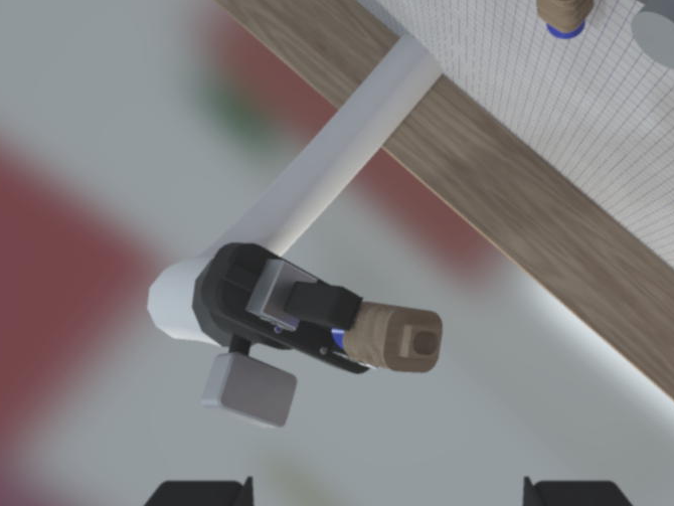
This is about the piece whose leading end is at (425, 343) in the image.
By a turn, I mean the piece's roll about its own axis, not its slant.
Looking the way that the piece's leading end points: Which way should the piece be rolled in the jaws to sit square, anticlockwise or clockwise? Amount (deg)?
anticlockwise, 17°
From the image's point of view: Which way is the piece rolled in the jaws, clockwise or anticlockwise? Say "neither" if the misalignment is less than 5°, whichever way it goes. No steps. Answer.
anticlockwise
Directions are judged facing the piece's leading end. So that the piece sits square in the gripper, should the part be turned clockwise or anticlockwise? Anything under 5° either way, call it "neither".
clockwise
